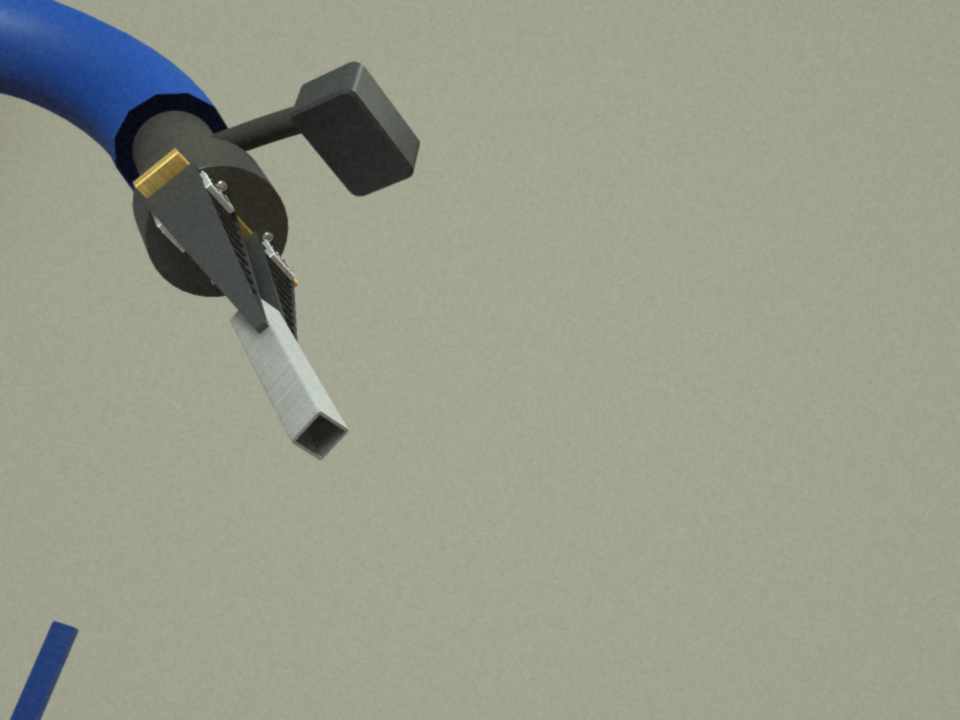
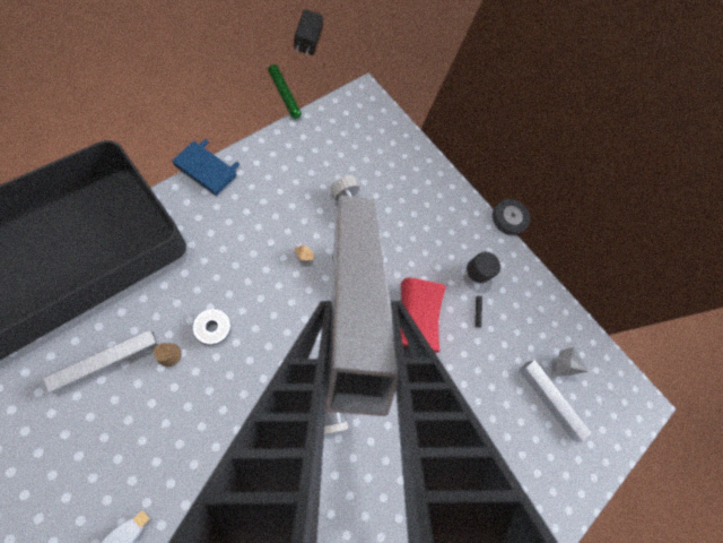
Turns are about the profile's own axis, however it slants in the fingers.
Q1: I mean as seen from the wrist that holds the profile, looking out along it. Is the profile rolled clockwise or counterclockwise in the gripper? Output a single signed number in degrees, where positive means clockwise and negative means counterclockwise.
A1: 9
